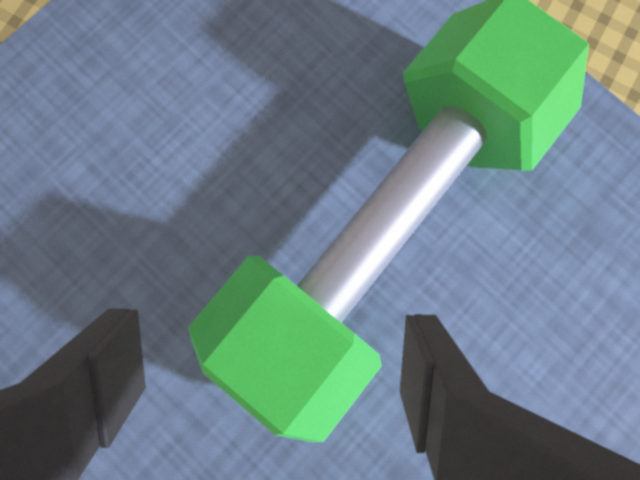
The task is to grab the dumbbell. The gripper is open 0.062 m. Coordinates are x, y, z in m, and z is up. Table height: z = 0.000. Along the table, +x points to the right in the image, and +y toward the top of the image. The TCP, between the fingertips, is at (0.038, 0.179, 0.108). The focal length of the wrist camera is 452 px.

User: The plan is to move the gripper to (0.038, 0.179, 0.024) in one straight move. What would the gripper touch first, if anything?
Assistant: The dumbbell
